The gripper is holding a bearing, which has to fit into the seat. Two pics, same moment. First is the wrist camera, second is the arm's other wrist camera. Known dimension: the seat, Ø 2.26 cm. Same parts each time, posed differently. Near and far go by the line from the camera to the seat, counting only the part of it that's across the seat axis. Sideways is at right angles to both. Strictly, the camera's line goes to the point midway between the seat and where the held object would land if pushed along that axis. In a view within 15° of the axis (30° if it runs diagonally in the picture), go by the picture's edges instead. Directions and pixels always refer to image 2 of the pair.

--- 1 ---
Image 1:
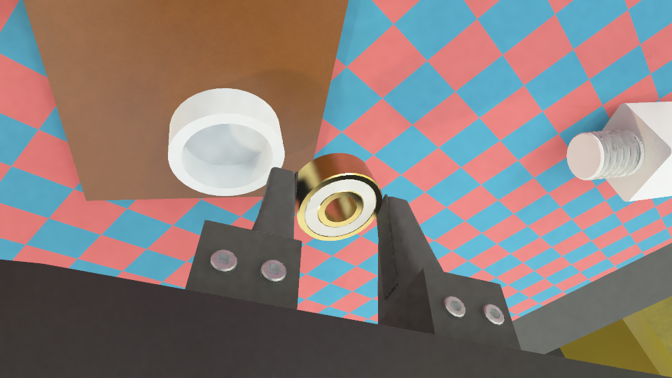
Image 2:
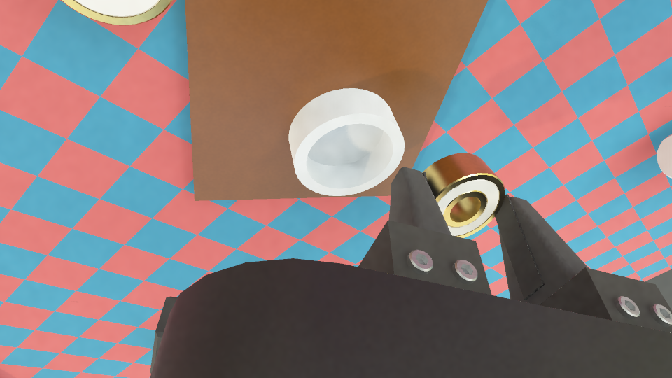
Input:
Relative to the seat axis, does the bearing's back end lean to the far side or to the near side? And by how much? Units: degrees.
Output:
Near side, 6°
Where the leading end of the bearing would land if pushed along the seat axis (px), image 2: (437, 166)
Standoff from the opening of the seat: 8 mm

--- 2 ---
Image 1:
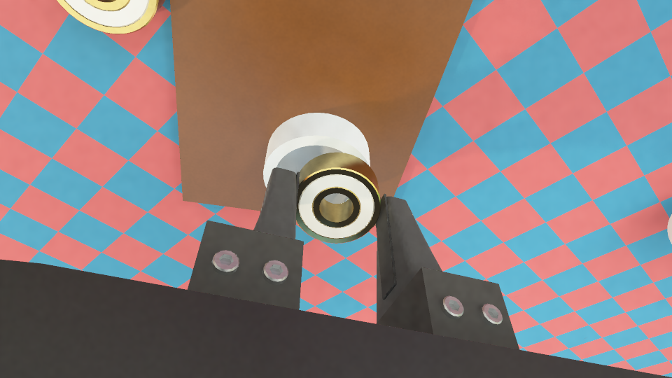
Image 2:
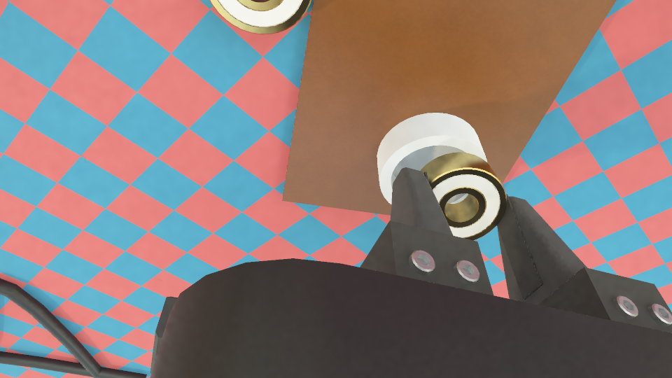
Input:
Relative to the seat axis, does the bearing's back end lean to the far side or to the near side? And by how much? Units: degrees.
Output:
Near side, 14°
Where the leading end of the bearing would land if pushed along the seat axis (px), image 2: (451, 182)
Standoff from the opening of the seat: 3 mm

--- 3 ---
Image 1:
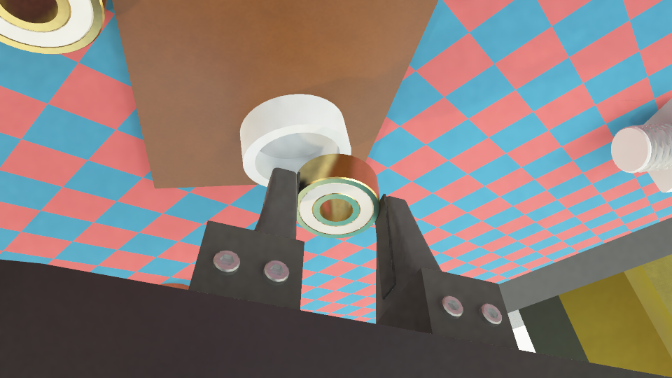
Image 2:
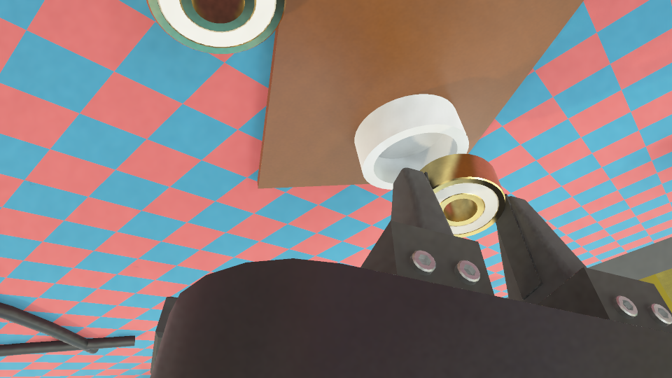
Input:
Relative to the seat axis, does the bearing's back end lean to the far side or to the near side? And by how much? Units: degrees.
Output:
Near side, 18°
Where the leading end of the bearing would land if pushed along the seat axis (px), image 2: (444, 162)
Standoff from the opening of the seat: 8 mm

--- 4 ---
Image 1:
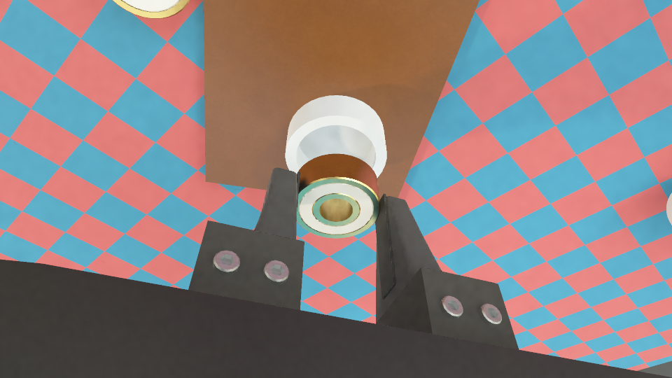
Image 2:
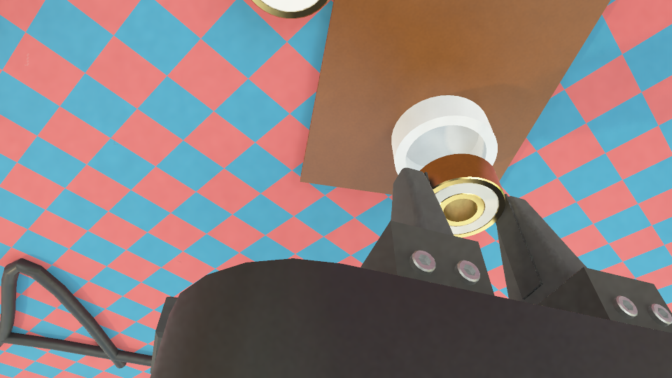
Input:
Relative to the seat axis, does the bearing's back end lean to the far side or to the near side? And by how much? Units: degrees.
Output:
0°
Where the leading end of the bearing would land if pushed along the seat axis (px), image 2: (445, 158)
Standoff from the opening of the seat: 12 mm

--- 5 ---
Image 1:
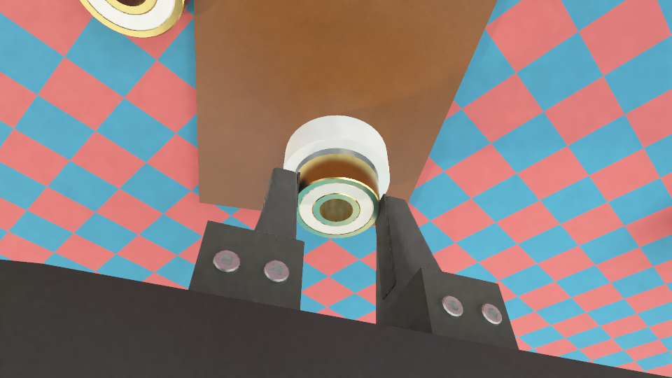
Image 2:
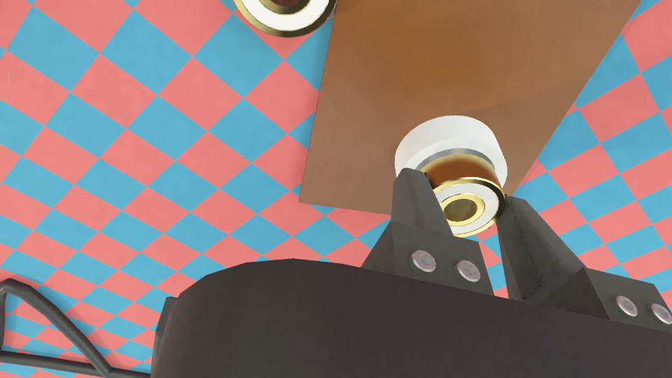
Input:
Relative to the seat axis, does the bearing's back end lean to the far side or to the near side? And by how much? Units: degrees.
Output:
0°
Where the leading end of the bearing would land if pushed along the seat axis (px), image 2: (451, 180)
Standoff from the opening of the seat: 2 mm

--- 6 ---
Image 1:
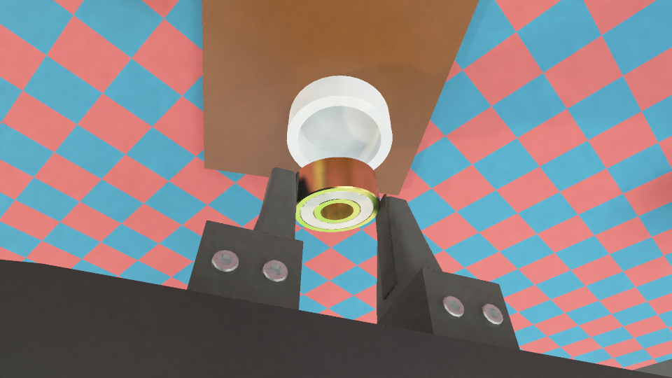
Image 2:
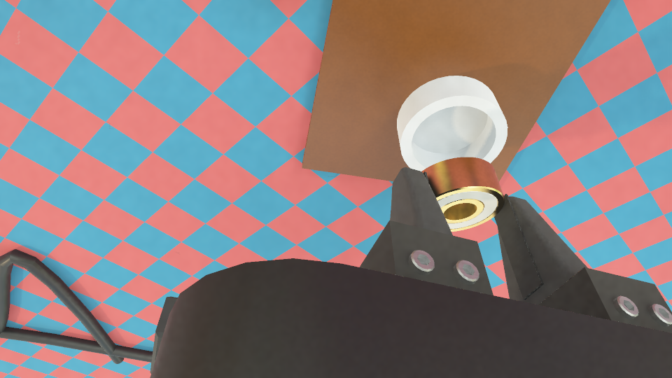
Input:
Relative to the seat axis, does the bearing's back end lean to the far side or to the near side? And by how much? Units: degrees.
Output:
Far side, 14°
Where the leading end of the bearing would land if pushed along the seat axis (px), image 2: (444, 156)
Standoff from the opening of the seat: 11 mm
